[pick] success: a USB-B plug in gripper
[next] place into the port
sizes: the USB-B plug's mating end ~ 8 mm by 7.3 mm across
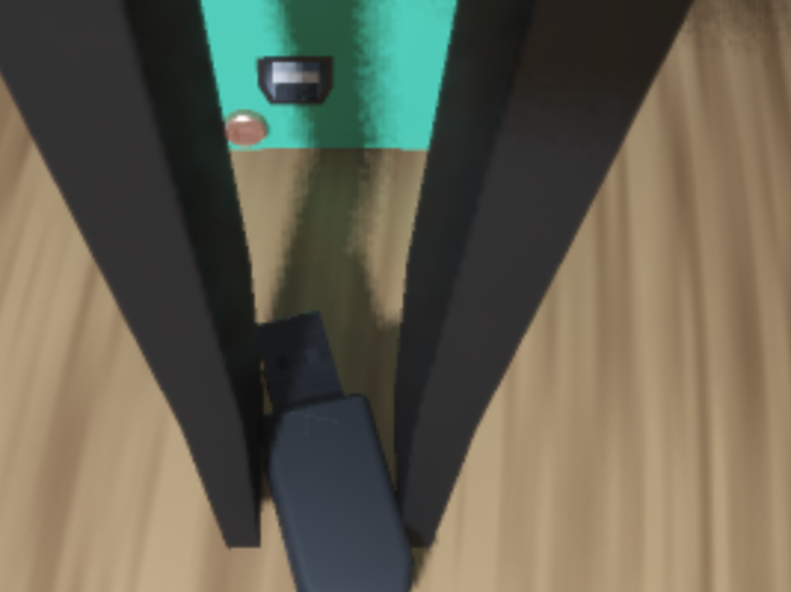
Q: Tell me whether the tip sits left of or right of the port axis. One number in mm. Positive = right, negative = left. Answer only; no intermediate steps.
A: -1
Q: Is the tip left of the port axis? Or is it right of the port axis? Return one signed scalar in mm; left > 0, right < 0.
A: 1
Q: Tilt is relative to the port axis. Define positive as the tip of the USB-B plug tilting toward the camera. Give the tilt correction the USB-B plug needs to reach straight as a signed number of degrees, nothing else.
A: -7
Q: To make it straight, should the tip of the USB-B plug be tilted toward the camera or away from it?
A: The tip should be tilted 7° away from the camera.
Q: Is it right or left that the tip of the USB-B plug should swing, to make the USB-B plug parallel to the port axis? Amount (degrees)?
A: Right, 15°
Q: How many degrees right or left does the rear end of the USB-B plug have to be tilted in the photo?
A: 15° left.
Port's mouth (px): [295, 81]
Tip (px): [286, 329]
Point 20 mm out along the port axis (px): [293, 188]
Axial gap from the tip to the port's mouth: 41 mm
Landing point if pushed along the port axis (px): [291, 85]
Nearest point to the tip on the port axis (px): [290, 325]
